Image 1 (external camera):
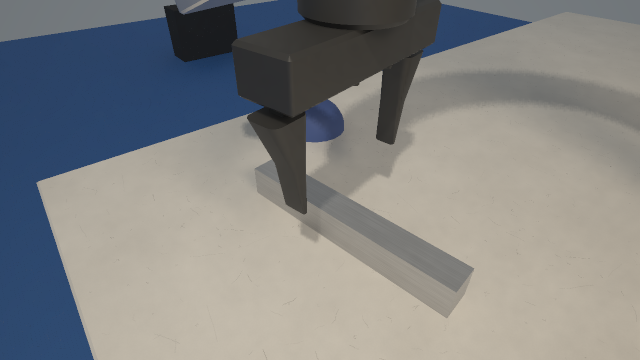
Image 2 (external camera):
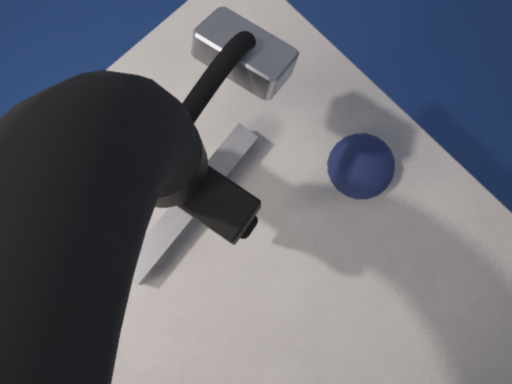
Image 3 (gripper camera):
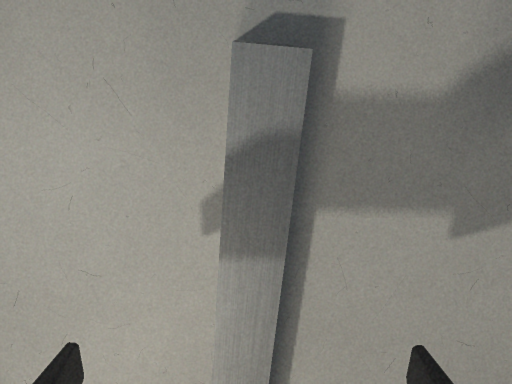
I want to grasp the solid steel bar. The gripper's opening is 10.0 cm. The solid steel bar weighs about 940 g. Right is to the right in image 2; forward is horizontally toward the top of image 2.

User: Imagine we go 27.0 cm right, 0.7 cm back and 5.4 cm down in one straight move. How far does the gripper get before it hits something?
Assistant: About 19.2 cm
